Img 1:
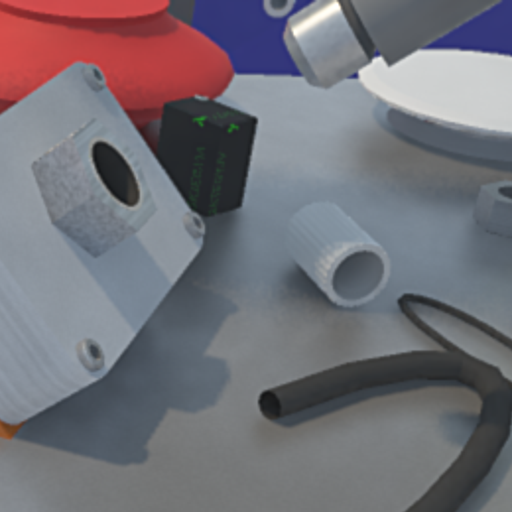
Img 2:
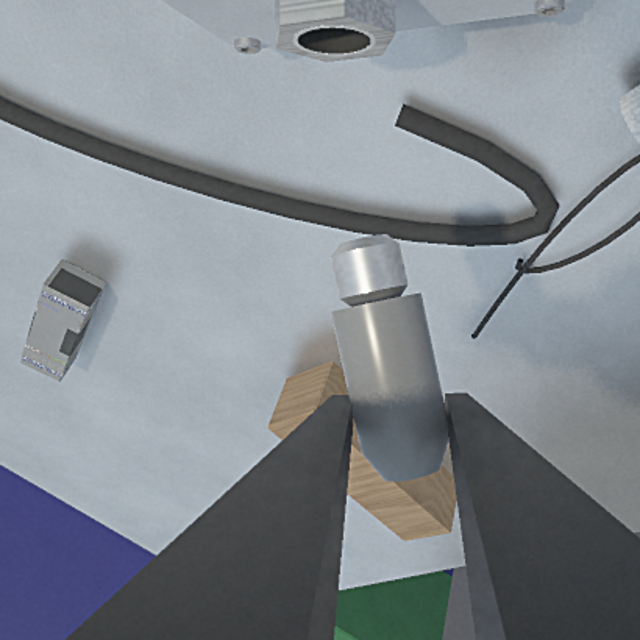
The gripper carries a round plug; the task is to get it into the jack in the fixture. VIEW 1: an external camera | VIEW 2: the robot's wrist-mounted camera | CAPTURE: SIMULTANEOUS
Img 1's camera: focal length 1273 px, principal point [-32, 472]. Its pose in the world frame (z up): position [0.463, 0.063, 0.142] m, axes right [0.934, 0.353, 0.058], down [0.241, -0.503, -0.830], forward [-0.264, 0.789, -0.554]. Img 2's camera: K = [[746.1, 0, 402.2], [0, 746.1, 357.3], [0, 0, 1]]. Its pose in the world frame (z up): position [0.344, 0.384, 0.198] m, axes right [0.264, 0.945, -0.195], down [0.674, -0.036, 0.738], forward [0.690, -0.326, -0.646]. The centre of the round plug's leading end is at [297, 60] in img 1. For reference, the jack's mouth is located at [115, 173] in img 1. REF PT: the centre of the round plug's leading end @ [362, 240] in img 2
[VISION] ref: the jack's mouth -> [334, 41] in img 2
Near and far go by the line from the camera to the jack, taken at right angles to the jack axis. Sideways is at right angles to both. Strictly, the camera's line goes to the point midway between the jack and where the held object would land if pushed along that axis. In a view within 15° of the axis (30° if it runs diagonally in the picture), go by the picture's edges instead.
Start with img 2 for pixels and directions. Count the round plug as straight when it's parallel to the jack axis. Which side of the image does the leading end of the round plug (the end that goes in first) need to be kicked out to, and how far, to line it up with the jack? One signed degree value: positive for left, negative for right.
-11°

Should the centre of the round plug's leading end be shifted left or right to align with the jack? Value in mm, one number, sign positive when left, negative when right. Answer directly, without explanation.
5.3
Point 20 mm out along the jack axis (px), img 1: [191, 122]
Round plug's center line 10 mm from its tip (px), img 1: [344, 31]
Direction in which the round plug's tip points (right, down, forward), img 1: [-0.79, 0.42, 0.44]
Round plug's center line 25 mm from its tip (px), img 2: [386, 350]
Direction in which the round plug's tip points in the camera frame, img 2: [-0.21, -0.98, -0.07]
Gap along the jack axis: 42.7 mm
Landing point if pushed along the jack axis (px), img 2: [359, 41]
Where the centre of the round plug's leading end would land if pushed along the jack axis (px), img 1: [128, 174]
